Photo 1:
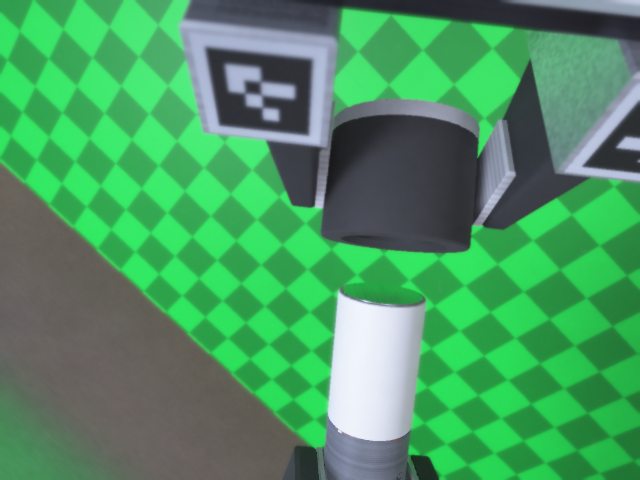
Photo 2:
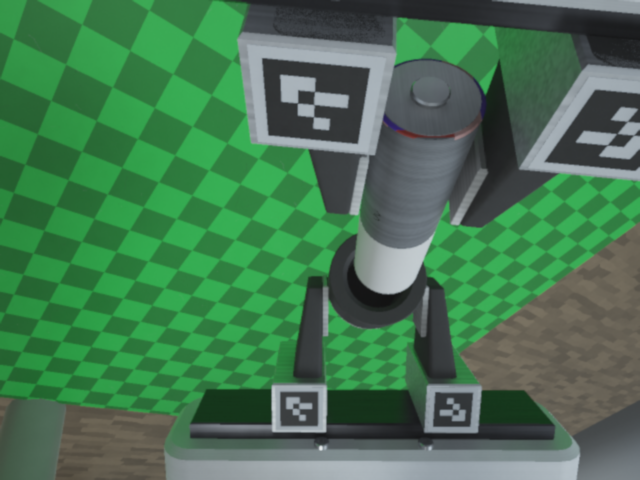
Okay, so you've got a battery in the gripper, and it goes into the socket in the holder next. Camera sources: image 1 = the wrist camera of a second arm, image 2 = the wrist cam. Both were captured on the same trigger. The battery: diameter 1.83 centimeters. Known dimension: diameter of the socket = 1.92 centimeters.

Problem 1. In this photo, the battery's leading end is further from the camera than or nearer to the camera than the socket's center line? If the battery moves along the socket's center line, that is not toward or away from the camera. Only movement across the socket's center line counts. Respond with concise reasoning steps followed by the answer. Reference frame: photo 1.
Tip at [382, 292], socket at [393, 243]
Gap along the axis ≈ 10.3 mm
Pushed straight in, it lands at [387, 244]
Its miss has a component of 0.9 px further from the camera
Scale that way ≈ 0.52 px/mm
Offset = 0.9 / 0.52 = 1.7 mm
Answer: further
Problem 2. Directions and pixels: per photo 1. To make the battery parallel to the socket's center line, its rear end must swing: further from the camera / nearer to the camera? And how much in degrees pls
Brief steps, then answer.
If it were straight, the battery would be seen about 90° from end-on
It's seen about 105° from end-on
Its rear end leans 105 - 90 = 15° further from the camera, so its tip points nearer to the camera
Answer: 15° nearer
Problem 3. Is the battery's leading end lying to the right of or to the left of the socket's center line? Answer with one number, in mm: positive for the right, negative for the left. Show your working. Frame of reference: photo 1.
Tip at [382, 292], socket at [393, 243]
Gap along the axis ≈ 10.3 mm
Pushed straight in, it lands at [387, 244]
Its miss has a component of 6.0 px to the left
Scale that way ≈ 4.83 px/mm
Offset = 6.0 / 4.83 = 1.2 mm
Answer: -1.2
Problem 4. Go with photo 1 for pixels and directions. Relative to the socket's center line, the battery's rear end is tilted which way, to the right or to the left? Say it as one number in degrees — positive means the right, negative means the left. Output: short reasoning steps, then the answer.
Tip at [382, 292]
30 mm back along its center line: [368, 425]
If it were straight, that would be at [367, 440]
The difference has a component of 1.0 px to the left
At about 4.8 px/mm, that's 1.0 / 4.8 = 0.2 mm
Its rear end leans asin(0.2 / 30) = 0° that way
Answer: 0
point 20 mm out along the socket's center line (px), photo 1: [383, 341]
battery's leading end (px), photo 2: [386, 264]
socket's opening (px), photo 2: [378, 276]
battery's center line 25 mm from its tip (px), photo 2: [397, 220]
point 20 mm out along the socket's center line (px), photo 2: [388, 264]
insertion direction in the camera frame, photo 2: [-0.01, 0.23, 0.97]
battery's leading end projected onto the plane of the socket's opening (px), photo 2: [381, 270]
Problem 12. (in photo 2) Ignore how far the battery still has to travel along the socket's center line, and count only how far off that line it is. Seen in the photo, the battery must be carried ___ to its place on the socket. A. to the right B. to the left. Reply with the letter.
B
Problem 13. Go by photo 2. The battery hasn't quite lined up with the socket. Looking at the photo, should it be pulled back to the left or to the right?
It should be pulled back to the left.
